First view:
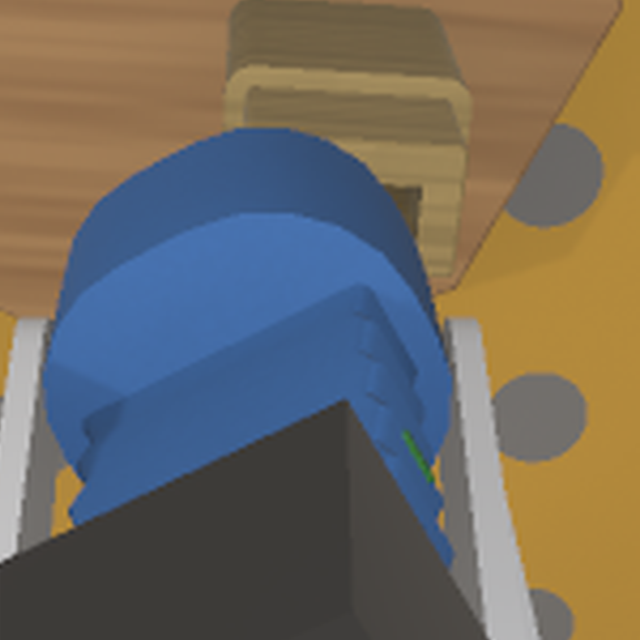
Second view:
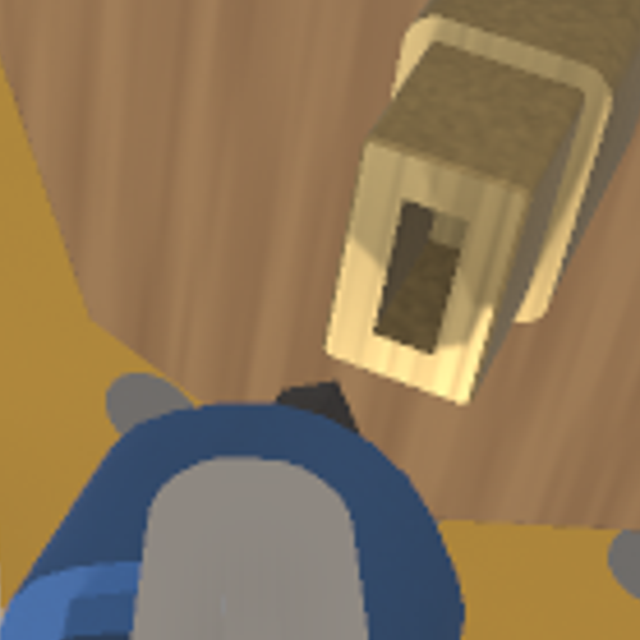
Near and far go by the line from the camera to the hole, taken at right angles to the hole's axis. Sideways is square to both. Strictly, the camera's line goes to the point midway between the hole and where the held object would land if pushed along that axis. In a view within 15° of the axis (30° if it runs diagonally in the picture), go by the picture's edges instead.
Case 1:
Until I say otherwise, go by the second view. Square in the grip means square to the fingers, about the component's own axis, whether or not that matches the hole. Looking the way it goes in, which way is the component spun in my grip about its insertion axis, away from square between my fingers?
Counterclockwise
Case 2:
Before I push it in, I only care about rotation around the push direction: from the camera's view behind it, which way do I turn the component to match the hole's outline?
Clockwise
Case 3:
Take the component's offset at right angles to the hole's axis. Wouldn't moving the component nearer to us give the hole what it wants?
Yes
